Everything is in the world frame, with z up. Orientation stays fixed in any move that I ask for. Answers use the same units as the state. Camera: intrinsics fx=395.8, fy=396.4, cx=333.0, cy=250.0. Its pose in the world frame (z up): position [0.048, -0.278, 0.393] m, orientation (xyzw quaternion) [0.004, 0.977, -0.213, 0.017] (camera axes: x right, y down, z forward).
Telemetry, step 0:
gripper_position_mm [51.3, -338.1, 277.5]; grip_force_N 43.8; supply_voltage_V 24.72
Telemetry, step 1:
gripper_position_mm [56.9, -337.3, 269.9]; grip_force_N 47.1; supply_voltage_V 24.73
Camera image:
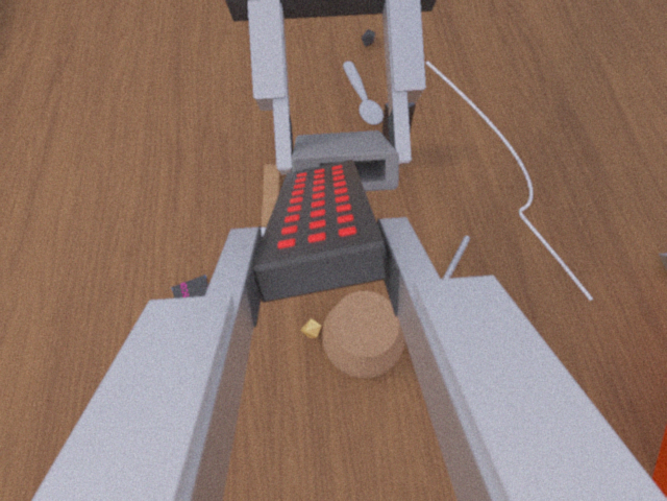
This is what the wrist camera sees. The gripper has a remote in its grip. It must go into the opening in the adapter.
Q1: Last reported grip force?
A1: 47.1 N

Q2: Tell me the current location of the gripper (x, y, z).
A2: [56.9, -337.3, 269.9]

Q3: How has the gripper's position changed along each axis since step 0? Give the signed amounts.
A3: [5.6, 0.8, -7.6]
